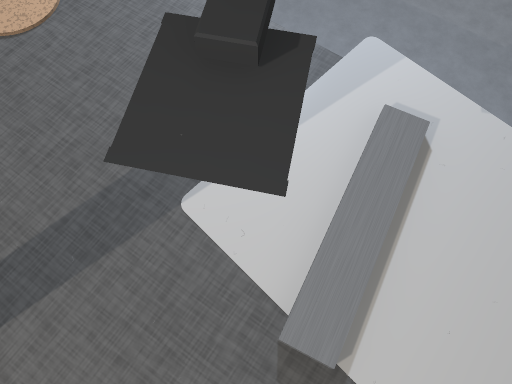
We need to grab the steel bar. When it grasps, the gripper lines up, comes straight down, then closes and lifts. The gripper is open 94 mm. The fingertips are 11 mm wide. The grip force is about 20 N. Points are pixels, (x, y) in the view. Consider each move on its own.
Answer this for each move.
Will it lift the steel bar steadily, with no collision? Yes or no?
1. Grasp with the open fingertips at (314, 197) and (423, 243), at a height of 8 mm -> Yes
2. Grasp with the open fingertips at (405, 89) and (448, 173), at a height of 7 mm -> No
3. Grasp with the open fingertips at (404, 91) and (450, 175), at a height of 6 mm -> No
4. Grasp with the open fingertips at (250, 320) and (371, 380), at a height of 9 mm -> No
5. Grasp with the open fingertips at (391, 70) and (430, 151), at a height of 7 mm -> No
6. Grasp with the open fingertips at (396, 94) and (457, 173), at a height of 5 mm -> No
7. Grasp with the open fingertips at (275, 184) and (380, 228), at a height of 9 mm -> No
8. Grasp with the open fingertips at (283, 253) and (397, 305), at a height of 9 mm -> No
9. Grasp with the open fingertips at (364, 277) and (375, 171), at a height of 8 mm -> No
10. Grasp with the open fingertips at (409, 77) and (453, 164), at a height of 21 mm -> No
